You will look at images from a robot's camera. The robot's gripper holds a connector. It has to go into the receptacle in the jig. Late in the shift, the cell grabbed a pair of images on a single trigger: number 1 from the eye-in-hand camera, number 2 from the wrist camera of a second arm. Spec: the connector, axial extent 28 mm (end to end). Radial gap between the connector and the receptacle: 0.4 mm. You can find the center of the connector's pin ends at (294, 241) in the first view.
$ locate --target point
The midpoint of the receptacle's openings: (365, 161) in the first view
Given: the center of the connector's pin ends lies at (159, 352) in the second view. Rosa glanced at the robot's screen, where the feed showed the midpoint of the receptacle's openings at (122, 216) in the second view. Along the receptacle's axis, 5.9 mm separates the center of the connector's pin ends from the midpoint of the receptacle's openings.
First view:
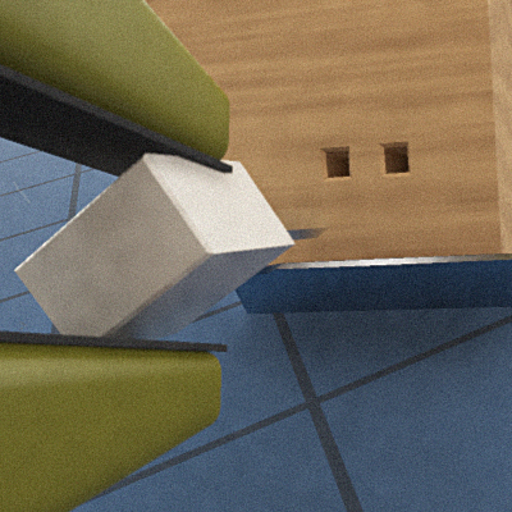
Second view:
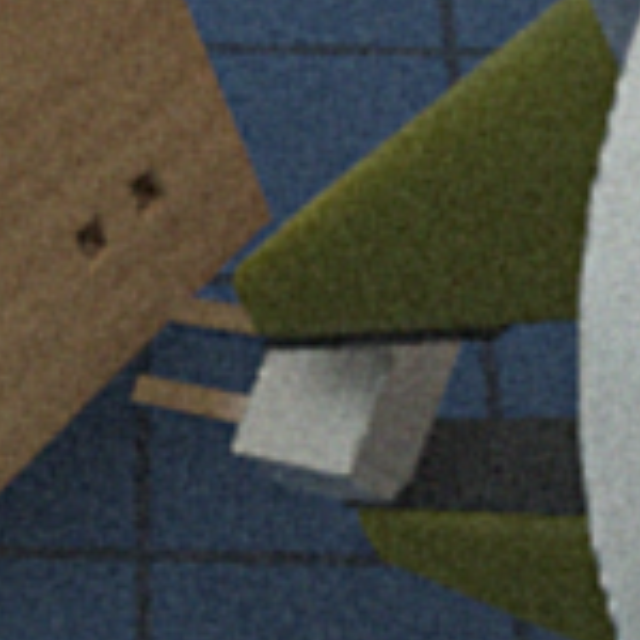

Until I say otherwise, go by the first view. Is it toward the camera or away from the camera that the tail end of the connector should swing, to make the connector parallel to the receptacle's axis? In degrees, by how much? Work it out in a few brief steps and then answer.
If it were straight, the connector would be seen about 32° from end-on
It's seen about 31° from end-on
Its tail end leans 32 - 31 = 1° toward the camera, so its tip points away from the camera
Final answer: Away, 1°
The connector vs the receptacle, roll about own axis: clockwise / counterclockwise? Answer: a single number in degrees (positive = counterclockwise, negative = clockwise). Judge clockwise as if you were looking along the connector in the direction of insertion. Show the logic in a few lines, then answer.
Across its tip, its midline runs from (288, 233) to (300, 250)
Matched to the receptacle, that would run from (292, 231) to (295, 252)
So it's rolled about 30° counterclockwise
Final answer: 30
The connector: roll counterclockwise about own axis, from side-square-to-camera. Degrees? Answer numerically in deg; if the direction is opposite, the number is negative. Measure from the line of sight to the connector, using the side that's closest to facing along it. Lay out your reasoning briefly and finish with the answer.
Across its tip, its midline runs from (288, 233) to (300, 250)
Square to the camera, that would run from (292, 231) to (296, 251)
So it's rolled about 27° counterclockwise
Final answer: 27
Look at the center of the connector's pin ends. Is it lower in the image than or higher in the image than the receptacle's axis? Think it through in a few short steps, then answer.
Tip at (294, 241), receptacle at (365, 161)
Gap along the axis ≈ 5.9 mm
Pushed straight in, it lands at (320, 242)
Its miss has a component of 85.9 px down in the image
Scale that way ≈ 8.02 px/mm
Offset = 85.9 / 8.02 = 10.7 mm
Final answer: Lower
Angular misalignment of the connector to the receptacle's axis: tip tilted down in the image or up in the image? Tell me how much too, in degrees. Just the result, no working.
Up, 4°
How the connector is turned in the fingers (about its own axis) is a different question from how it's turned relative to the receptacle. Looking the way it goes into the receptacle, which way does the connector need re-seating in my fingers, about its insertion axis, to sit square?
Clockwise
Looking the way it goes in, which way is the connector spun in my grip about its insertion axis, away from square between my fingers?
Counterclockwise
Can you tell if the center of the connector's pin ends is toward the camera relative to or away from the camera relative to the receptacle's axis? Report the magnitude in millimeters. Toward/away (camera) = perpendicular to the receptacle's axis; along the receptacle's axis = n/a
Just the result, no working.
Away, 5.4 mm
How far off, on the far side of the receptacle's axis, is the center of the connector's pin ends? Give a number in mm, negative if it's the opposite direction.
5.4
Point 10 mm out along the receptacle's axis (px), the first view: (322, 150)
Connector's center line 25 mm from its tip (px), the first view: (132, 259)
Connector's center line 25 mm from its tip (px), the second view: (384, 393)
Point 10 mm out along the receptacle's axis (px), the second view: (201, 221)
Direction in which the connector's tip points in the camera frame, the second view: [-0.70, -0.20, 0.68]
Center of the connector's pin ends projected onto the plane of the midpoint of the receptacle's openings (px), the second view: (113, 346)
